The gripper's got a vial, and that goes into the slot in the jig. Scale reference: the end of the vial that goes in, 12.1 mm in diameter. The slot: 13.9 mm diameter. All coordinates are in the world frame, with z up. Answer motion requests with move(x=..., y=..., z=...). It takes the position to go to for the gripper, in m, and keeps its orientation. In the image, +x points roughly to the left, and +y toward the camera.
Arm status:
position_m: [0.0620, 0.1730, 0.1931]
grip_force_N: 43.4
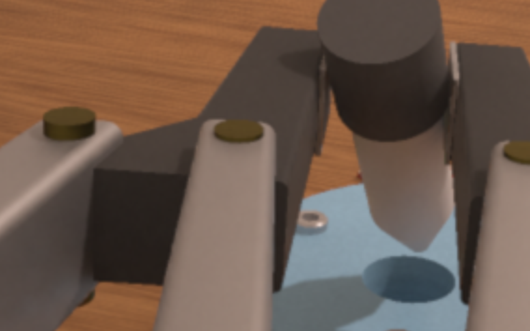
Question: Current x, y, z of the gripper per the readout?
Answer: [0.0620, 0.1730, 0.1931]

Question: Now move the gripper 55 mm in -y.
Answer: move(x=0.0620, y=0.1180, z=0.1931)
